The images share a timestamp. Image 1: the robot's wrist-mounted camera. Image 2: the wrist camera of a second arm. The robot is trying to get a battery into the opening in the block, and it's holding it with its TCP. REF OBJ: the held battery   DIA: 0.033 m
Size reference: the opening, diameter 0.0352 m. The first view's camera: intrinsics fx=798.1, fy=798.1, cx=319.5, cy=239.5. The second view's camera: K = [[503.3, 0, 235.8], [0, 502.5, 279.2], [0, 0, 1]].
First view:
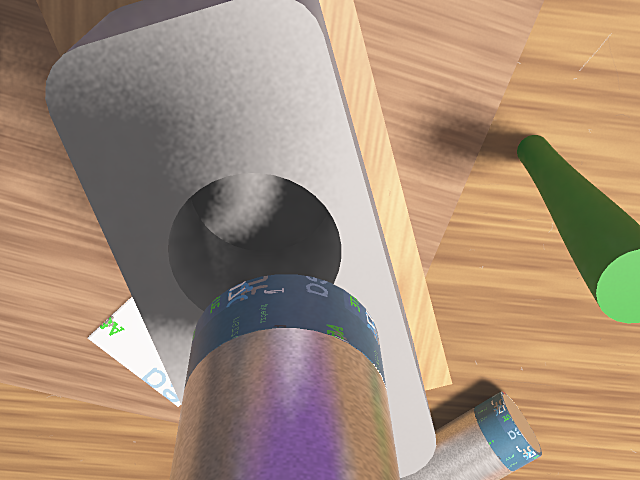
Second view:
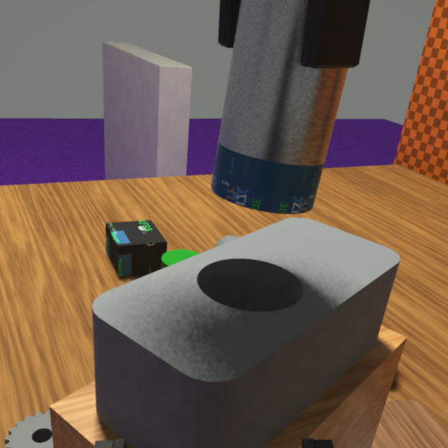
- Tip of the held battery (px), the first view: (286, 350)
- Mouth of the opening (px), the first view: (255, 253)
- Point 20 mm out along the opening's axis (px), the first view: (250, 304)
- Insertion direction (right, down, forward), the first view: [-0.03, -0.44, 0.90]
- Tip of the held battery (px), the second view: (261, 196)
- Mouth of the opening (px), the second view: (250, 282)
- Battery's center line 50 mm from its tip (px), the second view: (297, 23)
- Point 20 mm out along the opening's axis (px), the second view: (258, 226)
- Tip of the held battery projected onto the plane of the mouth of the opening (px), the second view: (251, 271)
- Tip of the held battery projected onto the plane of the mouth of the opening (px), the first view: (287, 276)

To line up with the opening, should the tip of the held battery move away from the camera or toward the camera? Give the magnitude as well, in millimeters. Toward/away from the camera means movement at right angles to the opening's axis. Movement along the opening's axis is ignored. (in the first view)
Toward, 5 mm

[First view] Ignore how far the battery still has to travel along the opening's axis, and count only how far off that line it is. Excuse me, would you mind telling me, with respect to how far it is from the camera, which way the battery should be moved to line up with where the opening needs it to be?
Nearer the camera

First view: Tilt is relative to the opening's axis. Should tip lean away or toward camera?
away

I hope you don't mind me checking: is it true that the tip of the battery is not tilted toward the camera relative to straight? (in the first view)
No
